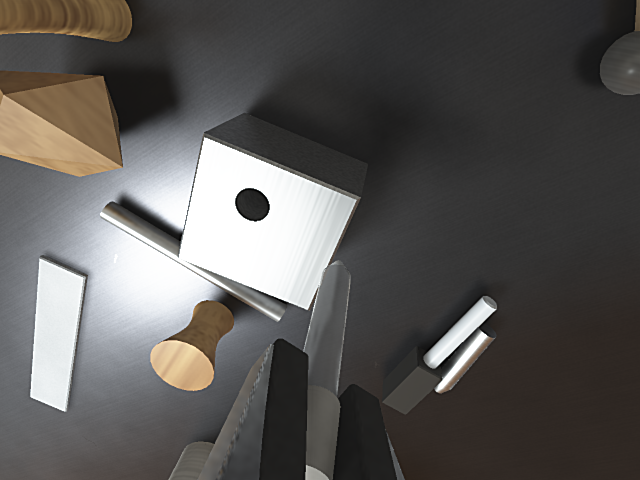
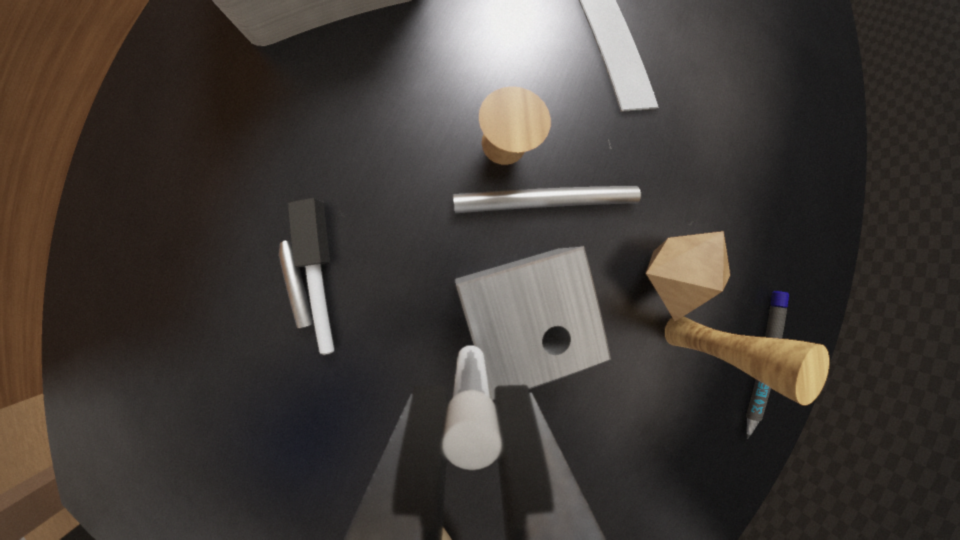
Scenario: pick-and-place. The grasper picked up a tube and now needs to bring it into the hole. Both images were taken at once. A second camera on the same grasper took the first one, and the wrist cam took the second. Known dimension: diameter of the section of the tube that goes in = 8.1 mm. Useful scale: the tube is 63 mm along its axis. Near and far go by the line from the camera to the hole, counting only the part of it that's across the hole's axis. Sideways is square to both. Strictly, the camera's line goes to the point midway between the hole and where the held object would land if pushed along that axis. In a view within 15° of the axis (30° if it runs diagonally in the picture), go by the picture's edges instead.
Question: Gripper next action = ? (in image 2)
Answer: Tilt the tube's tail end 2.4° to the right, pivoting on its tip. Move the tube 29.7 mm to the right and 2.7 mm toward the top of the picture. Then guide it straight in.
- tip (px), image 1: (338,263)
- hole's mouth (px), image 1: (252,205)
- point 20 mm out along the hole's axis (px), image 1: (225,236)
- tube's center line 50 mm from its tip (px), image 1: (312,411)
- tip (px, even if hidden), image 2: (470,352)
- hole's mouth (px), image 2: (556,340)
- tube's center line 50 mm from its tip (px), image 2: (471,415)
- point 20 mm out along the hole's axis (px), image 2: (574,355)
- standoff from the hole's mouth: 2.3 mm
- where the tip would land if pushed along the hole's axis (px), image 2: (470,350)
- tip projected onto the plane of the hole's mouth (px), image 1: (339,259)
